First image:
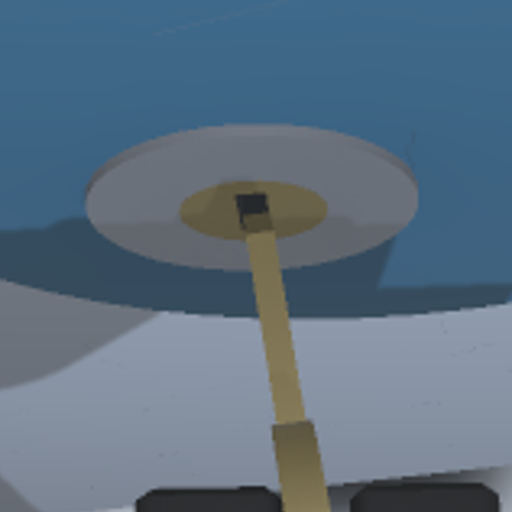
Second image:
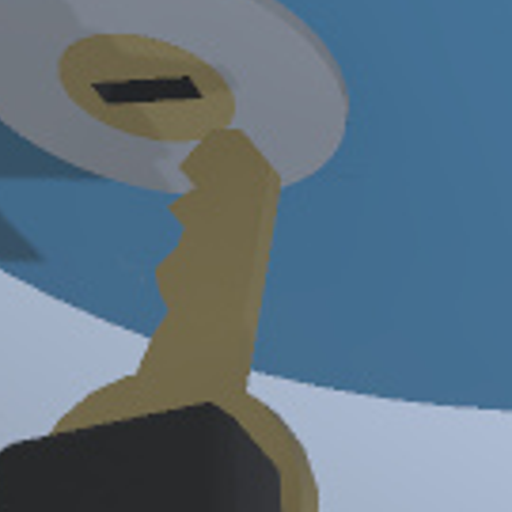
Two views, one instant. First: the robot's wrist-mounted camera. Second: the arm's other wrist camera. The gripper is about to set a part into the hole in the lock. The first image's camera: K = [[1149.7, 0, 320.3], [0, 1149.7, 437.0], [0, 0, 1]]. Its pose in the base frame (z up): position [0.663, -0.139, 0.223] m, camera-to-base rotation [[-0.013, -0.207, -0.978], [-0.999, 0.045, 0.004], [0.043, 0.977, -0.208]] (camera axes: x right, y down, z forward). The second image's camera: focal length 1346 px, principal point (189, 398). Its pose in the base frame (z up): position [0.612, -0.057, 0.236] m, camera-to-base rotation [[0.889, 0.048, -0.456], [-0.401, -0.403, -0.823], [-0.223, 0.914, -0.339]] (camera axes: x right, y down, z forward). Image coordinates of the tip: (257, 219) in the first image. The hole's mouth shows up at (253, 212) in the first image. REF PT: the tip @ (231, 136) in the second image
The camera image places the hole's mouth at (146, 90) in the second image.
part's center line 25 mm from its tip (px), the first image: (302, 493)
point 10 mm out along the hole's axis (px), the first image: (257, 311)
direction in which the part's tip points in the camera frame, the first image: [-0.17, -0.96, 0.21]
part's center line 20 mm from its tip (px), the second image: (186, 389)
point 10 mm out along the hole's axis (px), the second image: (115, 200)
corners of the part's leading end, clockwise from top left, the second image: (209, 129), (240, 128), (252, 142), (222, 144)
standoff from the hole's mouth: 4.2 mm
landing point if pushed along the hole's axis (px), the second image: (242, 90)
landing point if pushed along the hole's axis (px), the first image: (255, 176)

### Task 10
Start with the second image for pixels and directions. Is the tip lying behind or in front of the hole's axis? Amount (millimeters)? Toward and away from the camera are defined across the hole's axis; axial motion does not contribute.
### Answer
in front, 3.7 mm

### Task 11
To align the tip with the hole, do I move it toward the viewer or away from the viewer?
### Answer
away

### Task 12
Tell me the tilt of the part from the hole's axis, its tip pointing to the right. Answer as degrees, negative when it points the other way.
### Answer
-4

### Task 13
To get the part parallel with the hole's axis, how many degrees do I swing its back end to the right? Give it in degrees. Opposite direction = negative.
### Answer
-4

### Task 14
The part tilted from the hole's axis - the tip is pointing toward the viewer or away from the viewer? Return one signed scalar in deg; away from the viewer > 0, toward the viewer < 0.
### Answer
-6

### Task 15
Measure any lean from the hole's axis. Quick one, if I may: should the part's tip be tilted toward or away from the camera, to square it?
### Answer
Away

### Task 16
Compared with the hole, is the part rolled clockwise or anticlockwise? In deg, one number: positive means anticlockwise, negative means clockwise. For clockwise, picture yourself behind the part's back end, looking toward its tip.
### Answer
-1
